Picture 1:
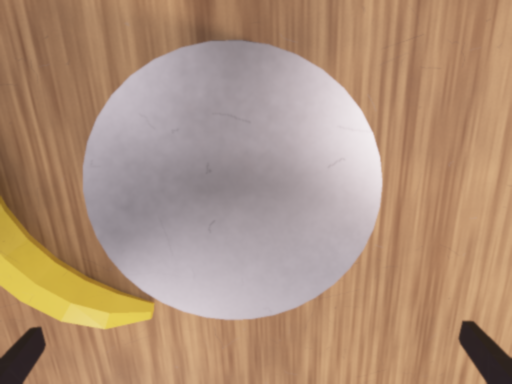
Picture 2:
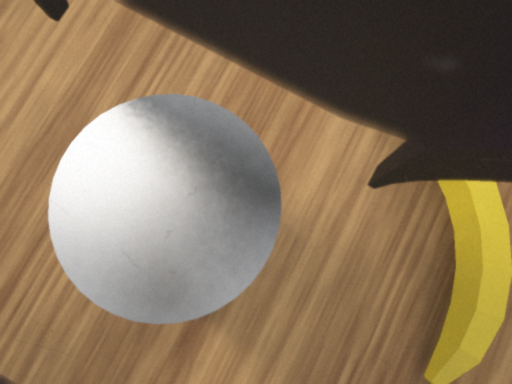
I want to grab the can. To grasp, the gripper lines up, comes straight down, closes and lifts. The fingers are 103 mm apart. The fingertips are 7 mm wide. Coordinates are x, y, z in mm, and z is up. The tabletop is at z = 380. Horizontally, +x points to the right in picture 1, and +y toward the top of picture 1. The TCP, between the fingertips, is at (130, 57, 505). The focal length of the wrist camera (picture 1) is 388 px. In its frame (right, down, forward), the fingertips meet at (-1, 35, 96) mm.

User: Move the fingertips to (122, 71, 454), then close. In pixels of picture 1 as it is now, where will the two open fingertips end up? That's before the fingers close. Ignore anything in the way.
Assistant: (85, 202) and (374, 199)

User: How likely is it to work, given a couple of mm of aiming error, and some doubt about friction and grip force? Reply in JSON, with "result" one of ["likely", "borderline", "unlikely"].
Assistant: {"result": "borderline"}

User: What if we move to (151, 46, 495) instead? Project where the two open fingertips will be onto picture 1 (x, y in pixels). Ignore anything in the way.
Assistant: (145, 339) and (507, 334)
